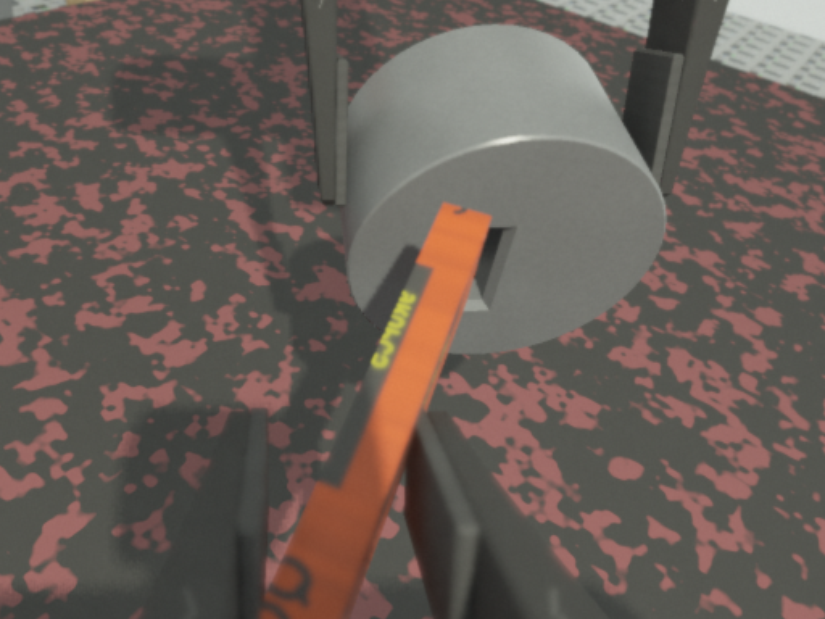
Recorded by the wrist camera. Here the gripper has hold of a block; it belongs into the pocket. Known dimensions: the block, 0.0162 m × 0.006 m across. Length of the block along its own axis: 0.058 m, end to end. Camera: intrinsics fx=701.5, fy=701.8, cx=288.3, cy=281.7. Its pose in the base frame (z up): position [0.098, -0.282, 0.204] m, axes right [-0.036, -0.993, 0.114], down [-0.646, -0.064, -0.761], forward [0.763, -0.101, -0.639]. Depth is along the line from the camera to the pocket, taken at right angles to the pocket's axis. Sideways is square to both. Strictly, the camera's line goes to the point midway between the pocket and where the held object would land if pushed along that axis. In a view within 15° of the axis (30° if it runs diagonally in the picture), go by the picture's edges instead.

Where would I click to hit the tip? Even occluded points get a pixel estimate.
[457, 250]
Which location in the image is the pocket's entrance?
[473, 271]
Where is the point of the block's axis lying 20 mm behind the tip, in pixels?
[411, 363]
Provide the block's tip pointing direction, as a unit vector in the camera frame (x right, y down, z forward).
[0.41, -0.68, 0.60]
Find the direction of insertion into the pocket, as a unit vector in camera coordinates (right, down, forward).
[-0.02, -0.74, 0.67]
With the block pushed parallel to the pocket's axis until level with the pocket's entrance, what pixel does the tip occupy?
[443, 195]
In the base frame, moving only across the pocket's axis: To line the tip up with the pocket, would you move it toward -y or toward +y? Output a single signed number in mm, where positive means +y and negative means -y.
-9.3
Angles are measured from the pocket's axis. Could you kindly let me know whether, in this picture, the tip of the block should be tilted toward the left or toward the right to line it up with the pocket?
The tip should be tilted toward the left.
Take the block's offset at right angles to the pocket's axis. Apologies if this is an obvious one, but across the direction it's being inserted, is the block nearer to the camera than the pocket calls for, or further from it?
nearer
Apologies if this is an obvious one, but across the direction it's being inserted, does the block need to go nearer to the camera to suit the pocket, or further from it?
further
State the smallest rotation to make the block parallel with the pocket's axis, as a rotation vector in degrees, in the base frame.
[-3, 4, 25]
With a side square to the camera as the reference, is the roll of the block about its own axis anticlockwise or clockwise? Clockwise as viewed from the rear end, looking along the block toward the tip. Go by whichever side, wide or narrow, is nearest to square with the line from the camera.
anticlockwise
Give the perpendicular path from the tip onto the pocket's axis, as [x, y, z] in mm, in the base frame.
[2.1, -9.3, -15.2]
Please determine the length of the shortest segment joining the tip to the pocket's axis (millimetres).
17.9 mm
